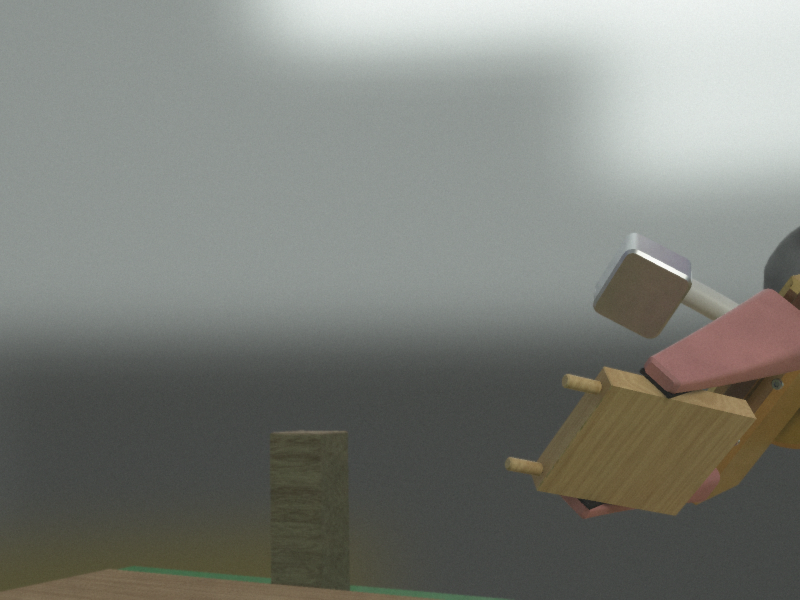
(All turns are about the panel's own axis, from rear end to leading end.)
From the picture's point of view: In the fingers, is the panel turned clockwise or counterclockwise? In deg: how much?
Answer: clockwise, 3 deg
